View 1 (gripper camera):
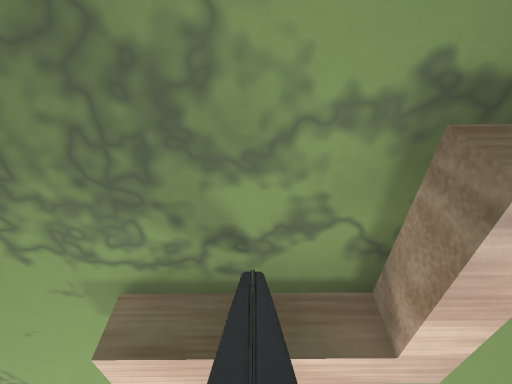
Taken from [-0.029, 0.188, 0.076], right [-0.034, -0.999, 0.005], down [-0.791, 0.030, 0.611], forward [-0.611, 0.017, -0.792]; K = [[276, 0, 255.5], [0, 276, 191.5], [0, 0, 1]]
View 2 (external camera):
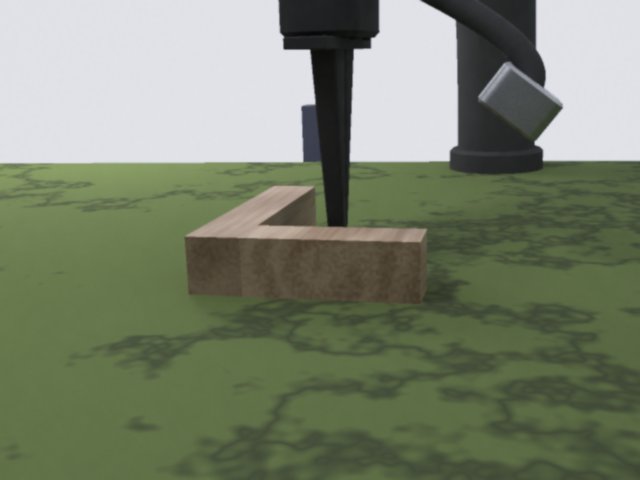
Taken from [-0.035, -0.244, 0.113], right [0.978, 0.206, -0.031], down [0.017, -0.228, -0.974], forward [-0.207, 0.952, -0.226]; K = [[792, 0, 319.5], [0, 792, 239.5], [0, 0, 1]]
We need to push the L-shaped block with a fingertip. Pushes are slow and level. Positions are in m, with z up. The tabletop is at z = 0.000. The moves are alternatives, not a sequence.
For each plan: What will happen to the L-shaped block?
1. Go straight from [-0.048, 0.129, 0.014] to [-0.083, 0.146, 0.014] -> It slides along with almost no turn.
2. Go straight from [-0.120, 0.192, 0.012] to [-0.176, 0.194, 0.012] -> It slides, and turns counterclockwise by about 20° (seen from above).
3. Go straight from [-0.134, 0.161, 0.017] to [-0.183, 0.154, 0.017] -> It slides along with almost no turn.
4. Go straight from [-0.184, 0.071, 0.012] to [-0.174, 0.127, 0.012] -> It slides, and turns clockwise by about 10° (seen from above).
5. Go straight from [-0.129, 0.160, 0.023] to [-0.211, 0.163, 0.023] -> It slides along with almost no turn.
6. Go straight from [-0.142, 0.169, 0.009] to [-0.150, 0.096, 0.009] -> It slides along with almost no turn.
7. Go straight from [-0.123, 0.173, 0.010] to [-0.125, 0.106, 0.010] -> It slides, and turns clockwise by about 10° (seen from above).
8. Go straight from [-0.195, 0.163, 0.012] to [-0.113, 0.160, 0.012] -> It slides along with almost no turn.
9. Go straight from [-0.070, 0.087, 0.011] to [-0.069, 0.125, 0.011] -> It slides, and turns counterclockwise by about 15° (seen from above).
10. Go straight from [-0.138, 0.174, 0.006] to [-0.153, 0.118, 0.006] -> It slides along with almost no turn.
